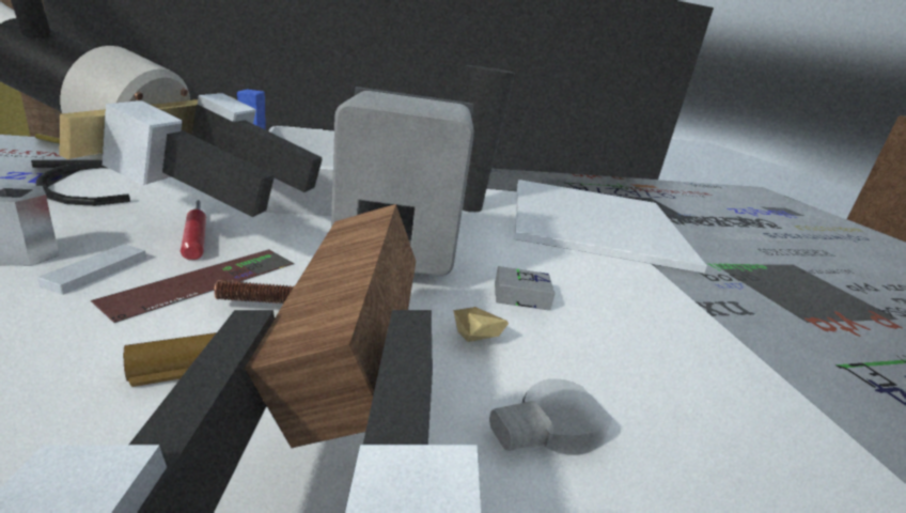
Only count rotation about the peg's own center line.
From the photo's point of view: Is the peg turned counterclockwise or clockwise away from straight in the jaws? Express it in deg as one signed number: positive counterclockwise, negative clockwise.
+16

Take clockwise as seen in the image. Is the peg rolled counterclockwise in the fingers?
yes
